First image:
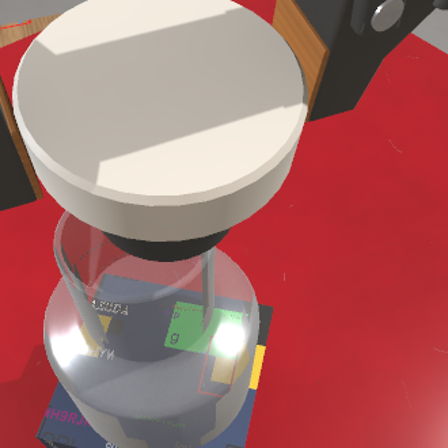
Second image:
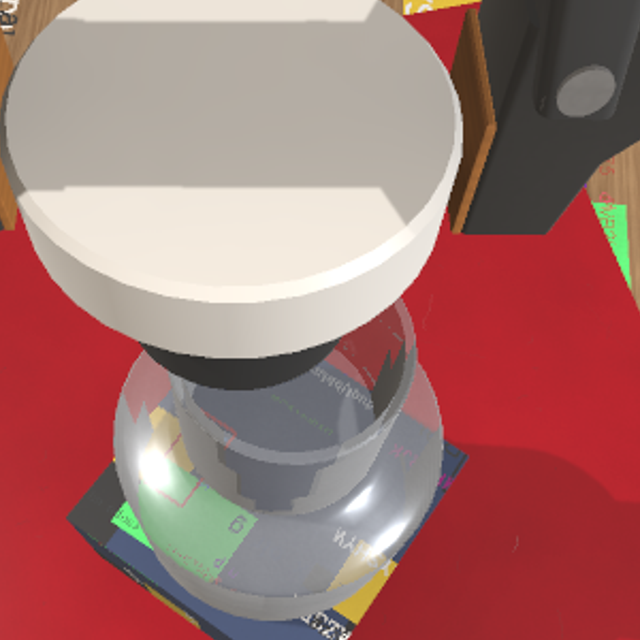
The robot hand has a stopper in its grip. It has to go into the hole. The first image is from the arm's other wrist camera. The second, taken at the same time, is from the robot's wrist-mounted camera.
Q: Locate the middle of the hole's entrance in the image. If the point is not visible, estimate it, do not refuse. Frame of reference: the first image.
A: [134, 233]
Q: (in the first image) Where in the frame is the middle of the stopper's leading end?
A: [165, 198]
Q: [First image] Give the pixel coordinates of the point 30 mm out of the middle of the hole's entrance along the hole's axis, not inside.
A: [111, 124]
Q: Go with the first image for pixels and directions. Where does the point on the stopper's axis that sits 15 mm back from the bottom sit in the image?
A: [164, 147]
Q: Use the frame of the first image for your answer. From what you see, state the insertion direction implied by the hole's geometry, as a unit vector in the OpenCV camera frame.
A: [0.03, 0.49, 0.87]
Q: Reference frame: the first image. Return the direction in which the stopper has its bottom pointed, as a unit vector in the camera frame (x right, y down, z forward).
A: [-0.03, 0.39, 0.92]
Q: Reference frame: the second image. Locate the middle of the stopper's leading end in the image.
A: [239, 291]
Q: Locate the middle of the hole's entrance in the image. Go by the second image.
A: [292, 343]
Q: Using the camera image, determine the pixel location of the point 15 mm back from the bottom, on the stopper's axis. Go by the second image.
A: [236, 211]
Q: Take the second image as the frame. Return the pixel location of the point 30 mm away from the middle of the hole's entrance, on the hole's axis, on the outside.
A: [308, 220]
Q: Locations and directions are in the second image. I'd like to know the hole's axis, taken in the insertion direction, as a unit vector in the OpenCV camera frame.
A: [-0.05, 0.28, 0.96]
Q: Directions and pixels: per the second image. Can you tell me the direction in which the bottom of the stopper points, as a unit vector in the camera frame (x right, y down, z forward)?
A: [-0.03, 0.39, 0.92]
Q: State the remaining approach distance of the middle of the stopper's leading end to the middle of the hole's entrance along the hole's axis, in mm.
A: 10.5 mm
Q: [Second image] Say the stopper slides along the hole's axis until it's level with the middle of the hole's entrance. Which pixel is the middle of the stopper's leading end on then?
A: [239, 327]
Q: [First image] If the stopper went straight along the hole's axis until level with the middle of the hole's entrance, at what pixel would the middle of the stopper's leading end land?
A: [169, 230]
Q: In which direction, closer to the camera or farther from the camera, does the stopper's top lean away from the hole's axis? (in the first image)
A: Closer
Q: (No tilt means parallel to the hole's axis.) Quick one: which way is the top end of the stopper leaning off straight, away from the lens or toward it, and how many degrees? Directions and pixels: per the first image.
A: Toward the lens, 7°
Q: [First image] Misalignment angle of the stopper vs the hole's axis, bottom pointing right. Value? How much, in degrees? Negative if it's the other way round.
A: -2
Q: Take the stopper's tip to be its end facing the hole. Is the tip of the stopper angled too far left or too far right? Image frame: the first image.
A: Too far left
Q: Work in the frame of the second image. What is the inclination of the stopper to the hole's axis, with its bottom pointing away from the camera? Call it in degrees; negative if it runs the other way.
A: -7
